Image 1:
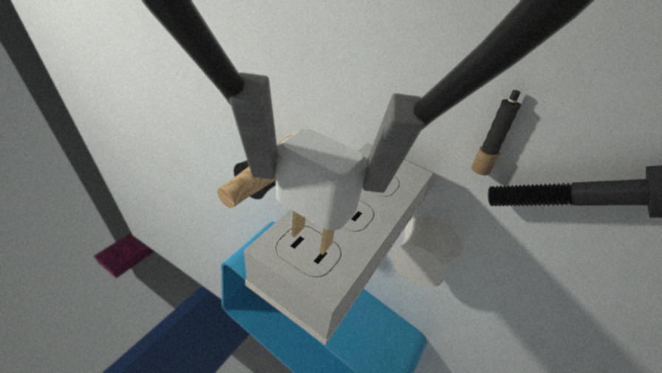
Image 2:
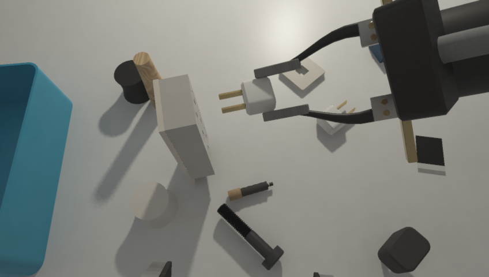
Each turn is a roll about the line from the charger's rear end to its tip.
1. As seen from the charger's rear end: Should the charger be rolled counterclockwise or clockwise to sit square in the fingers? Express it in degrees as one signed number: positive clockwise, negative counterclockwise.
-30

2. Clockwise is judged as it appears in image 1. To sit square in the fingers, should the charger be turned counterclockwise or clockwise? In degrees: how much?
counterclockwise, 30°

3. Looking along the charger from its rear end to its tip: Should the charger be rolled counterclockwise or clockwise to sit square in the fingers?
counterclockwise

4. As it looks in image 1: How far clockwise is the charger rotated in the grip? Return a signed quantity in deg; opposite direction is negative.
30
